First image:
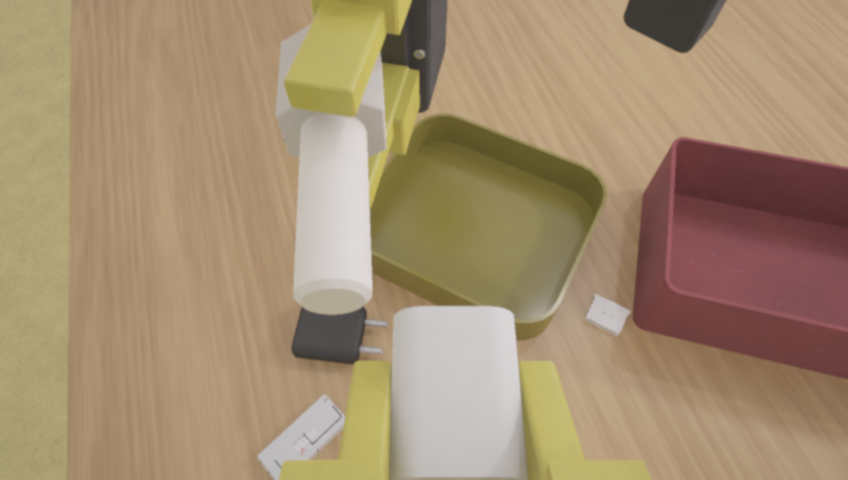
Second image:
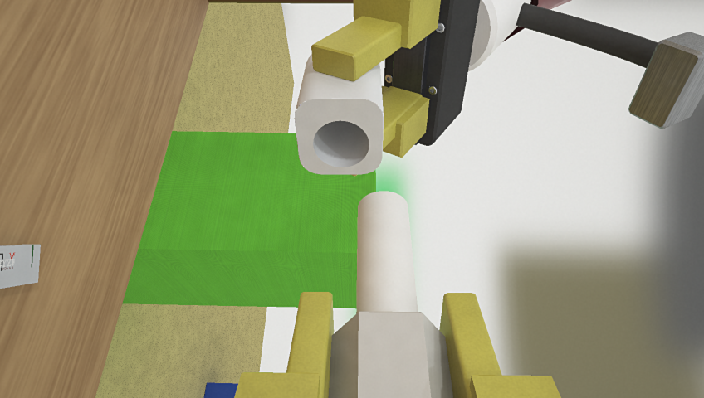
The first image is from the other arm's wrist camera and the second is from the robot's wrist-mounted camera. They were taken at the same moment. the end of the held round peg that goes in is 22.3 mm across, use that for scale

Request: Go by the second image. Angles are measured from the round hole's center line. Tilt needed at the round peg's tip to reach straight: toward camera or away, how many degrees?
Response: Away, 5°
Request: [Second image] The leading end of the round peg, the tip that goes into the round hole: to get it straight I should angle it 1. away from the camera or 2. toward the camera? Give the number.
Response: 1
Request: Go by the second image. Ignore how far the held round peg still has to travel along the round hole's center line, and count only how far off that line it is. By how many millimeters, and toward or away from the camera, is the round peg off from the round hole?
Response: 31.9 mm away from the camera.
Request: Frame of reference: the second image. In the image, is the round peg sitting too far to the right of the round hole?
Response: Yes
